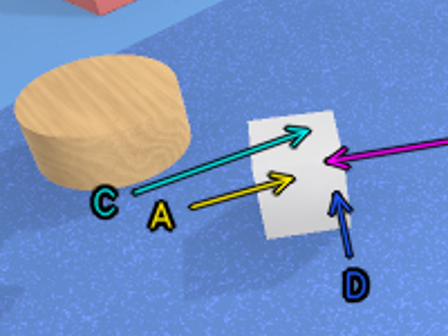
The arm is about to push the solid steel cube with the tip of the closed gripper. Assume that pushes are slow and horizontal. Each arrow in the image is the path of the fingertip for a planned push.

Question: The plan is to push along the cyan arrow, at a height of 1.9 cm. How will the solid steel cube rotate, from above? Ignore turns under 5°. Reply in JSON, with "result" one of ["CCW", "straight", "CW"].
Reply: {"result": "CW"}
